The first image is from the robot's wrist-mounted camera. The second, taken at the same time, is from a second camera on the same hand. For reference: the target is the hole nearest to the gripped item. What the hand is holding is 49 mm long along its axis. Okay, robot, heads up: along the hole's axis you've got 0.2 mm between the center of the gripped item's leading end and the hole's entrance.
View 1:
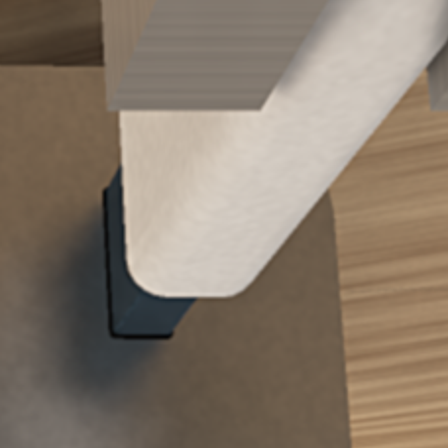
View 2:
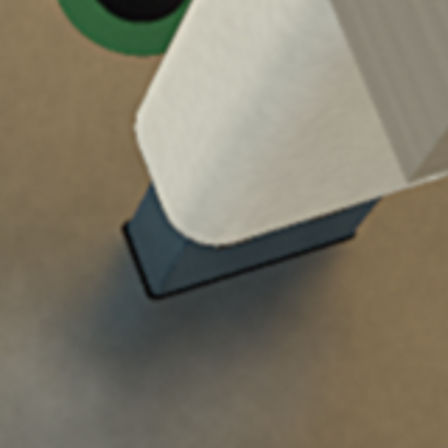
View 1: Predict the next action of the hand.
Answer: It's lined up and straight, so guide it straight in.
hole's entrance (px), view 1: [137, 262]
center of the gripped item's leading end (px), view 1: [138, 260]
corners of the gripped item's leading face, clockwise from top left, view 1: [105, 187], [163, 188], [171, 335], [112, 334]
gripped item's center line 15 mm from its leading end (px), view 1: [197, 167]
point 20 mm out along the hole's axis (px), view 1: [221, 134]
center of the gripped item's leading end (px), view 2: [240, 229]
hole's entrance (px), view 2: [238, 230]
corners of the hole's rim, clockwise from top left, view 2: [117, 222], [327, 157], [359, 237], [148, 303]
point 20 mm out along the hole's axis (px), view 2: [349, 63]
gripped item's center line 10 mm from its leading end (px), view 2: [291, 151]
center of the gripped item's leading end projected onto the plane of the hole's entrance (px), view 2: [240, 230]
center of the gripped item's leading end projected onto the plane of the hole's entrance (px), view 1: [137, 261]
